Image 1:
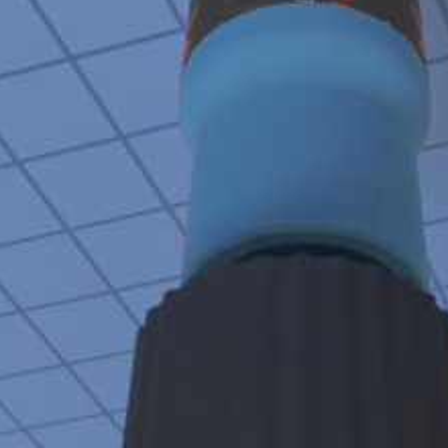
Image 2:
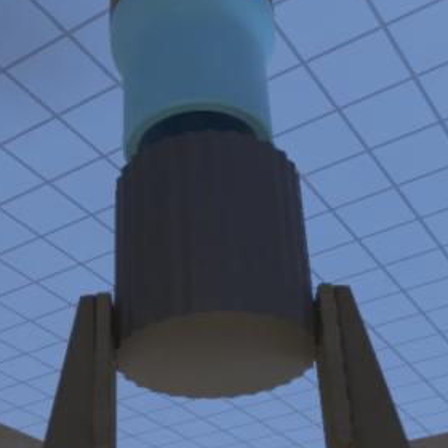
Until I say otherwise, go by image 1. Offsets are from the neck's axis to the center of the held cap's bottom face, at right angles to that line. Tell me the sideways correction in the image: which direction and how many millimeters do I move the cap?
Right, 0.7 mm
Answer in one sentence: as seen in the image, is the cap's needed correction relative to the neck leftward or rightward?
Its needed correction is rightward.
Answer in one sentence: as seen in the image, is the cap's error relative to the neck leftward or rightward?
Its error is leftward.
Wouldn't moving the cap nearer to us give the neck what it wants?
No
